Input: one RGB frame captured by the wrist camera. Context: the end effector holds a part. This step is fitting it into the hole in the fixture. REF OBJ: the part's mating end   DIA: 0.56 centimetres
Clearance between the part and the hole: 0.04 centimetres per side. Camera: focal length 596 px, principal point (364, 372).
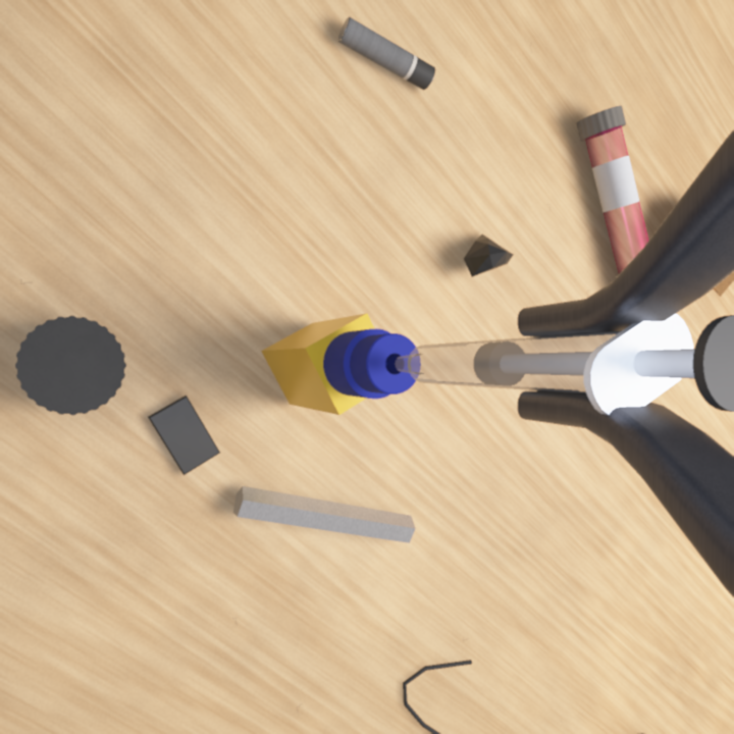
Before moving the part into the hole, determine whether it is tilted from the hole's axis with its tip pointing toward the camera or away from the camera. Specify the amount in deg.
away, 4 degrees
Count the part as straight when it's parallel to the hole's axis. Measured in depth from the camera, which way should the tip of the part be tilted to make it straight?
Toward the camera
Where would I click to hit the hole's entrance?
(394, 363)
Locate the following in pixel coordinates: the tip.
(402, 364)
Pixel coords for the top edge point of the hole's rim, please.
(394, 353)
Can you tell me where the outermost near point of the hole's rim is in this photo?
(385, 363)
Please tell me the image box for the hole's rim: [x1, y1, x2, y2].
[385, 353, 404, 374]
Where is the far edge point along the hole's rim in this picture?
(404, 364)
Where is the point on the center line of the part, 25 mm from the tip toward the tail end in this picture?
(444, 363)
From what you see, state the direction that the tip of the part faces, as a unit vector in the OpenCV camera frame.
[-0.35, -0.01, 0.94]
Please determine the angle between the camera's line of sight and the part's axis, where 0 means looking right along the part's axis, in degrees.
24 degrees
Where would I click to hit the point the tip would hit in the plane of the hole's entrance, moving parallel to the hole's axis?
(393, 363)
